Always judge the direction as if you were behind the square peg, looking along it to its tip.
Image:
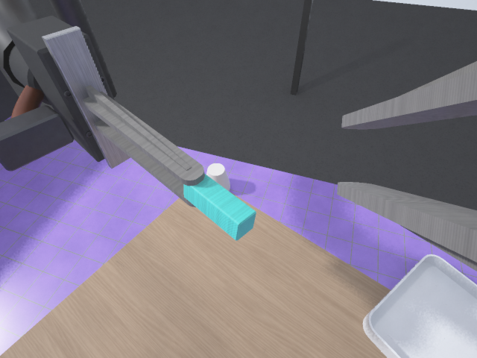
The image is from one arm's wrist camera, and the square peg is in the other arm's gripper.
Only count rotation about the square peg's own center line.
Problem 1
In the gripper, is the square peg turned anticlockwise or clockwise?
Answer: Anticlockwise

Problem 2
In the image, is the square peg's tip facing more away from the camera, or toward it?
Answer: Toward

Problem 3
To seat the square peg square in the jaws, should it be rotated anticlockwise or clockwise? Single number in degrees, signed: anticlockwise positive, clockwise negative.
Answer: -10
